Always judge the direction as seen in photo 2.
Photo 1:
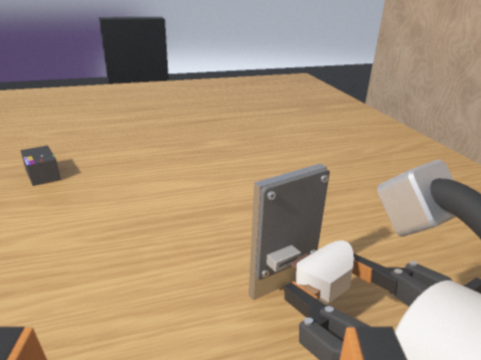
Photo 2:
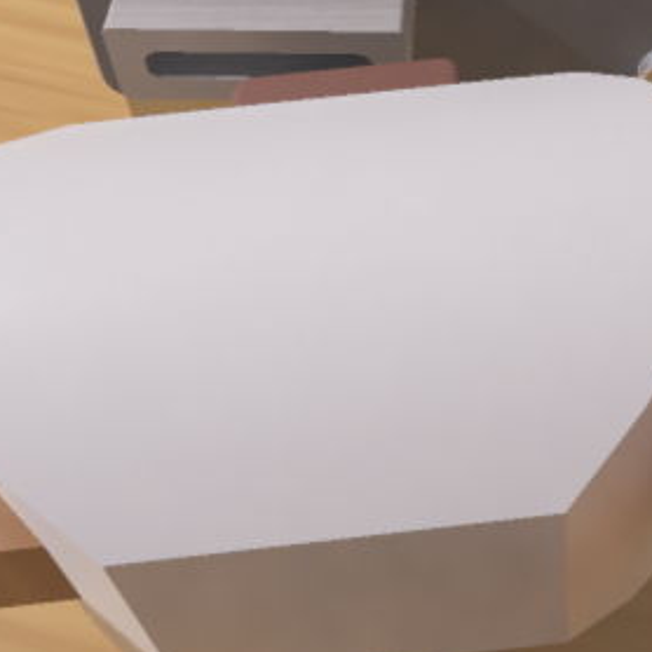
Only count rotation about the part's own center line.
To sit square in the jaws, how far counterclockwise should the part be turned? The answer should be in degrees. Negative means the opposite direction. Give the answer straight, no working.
-3.1
